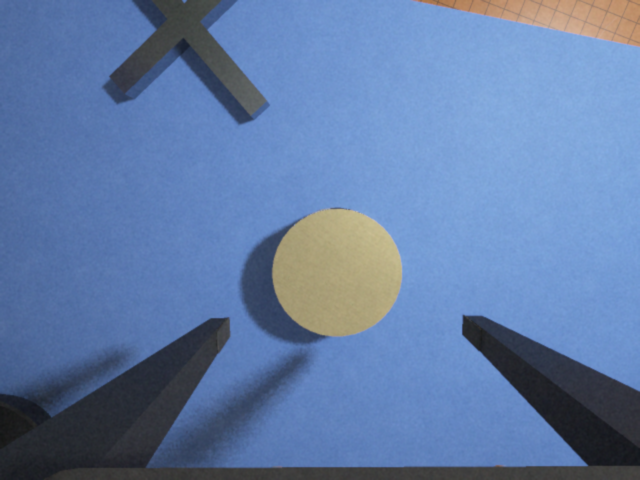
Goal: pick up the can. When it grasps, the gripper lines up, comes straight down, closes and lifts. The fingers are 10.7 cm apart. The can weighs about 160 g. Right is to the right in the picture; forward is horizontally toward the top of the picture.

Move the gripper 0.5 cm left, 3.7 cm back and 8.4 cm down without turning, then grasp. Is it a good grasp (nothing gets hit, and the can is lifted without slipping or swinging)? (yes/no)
no

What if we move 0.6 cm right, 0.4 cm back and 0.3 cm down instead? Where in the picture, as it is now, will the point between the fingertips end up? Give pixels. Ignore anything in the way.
[358, 331]

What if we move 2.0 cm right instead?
[388, 325]
